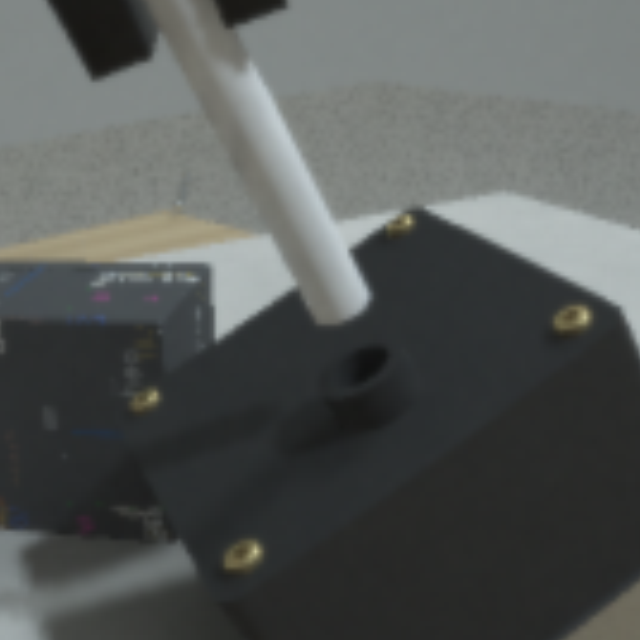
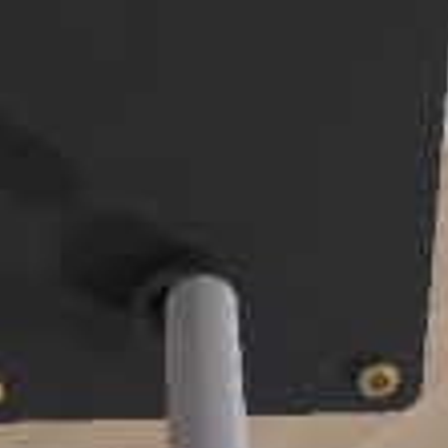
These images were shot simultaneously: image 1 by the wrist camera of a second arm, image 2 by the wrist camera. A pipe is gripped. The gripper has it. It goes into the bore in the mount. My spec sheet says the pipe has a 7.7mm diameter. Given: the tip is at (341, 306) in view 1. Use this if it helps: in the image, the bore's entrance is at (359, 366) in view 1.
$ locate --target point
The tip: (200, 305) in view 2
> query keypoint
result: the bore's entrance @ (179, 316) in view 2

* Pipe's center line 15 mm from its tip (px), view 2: (204, 387)
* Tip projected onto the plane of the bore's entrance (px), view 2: (201, 277)
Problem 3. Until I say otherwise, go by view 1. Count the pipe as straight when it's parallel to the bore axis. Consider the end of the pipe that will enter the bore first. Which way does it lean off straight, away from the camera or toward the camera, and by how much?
Away from the camera, 3°
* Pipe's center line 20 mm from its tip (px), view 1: (274, 175)
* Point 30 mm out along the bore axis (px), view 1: (242, 169)
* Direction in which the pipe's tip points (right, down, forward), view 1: [0.46, 0.80, 0.38]
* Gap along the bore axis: 5.9 mm
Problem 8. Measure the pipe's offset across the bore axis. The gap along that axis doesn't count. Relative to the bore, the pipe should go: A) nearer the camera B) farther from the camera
A
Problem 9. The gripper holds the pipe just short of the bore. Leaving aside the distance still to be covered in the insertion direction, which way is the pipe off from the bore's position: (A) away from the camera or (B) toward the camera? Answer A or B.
A
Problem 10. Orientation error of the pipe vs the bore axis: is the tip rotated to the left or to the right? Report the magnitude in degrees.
3° left
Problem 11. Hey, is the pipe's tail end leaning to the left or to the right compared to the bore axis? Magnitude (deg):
3° right
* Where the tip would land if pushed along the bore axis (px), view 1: (362, 342)
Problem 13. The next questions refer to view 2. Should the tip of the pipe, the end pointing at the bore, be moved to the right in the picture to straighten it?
Yes
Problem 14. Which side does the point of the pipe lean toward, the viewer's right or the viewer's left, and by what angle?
The viewer's left, 3°
